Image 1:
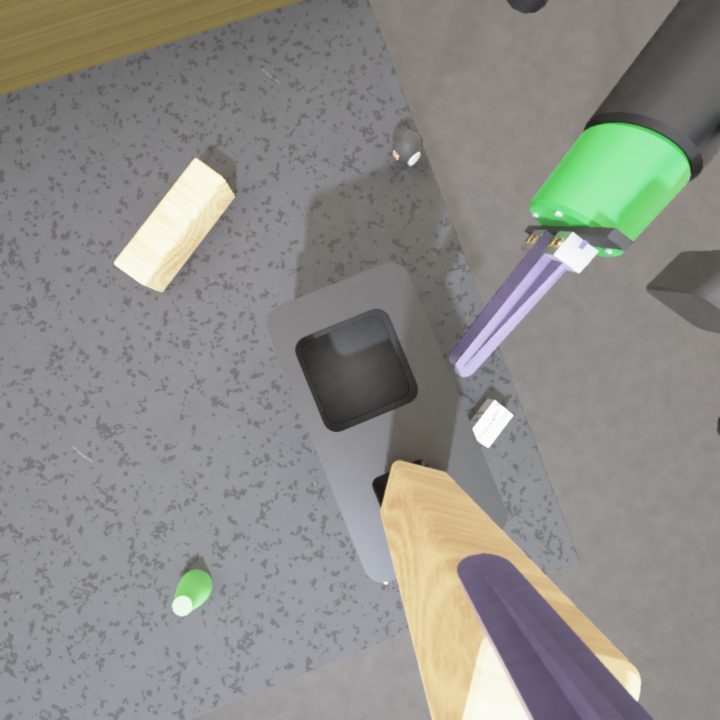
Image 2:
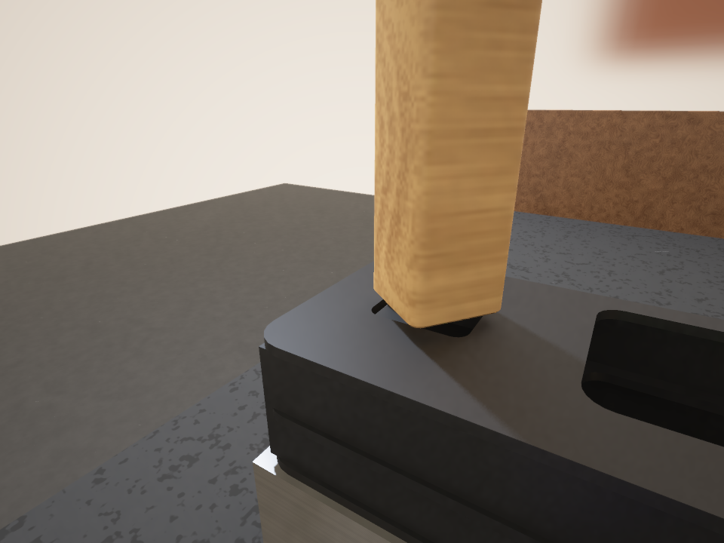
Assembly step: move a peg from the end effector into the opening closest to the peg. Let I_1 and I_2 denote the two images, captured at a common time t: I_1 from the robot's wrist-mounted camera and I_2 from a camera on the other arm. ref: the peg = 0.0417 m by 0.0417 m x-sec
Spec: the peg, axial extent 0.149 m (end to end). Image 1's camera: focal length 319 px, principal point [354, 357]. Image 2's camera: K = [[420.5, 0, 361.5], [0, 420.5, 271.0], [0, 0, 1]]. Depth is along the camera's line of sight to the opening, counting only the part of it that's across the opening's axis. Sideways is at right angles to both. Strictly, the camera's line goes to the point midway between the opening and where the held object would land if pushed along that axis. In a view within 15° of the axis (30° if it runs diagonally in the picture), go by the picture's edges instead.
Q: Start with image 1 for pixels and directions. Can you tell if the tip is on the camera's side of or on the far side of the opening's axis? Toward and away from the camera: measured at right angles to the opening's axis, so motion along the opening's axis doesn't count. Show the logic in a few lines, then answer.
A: Image 1: tip at [414, 494], opening at [408, 496]
Image 2: tip at [433, 299], opening at [433, 304]
Let g be the gap along the axis, d the offset away from image 1's camera, and s the offset to the right in image 1
s ≈ 4.5 mm
In image 1 it looks 0.7 mm out along the axis: 0.41 g + 0.91 d - 0.02 s = 0.7
In image 2 it looks 2.2 mm out along the axis: 0.9 g + 0.12 d - 0.43 s = 2.2
Solving: g = 4.8 mm, d = -1.3 mm
So: camera's side

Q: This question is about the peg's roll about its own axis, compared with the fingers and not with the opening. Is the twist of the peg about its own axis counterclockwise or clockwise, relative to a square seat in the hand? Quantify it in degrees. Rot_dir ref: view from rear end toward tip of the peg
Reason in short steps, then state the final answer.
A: Across its tip, its midline runs from [387, 487] to [441, 501]
Square in the fingers, that would run from [387, 499] to [441, 489]
So it's rolled about 25° clockwise
So: 25° clockwise

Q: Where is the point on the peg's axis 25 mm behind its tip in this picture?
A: [423, 510]

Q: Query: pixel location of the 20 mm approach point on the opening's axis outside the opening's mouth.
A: [414, 508]

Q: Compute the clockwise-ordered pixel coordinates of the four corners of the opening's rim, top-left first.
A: [369, 480], [424, 456], [447, 512], [392, 536]

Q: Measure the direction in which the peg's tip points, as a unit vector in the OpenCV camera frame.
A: [-0.03, 0.03, 1.00]

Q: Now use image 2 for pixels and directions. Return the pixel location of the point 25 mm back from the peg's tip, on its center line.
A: [437, 243]

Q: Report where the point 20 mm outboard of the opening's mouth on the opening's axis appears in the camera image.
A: [436, 262]

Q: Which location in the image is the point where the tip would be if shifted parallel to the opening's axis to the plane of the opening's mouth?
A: [433, 309]

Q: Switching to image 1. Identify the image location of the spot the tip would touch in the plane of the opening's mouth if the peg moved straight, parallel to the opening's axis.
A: [413, 491]
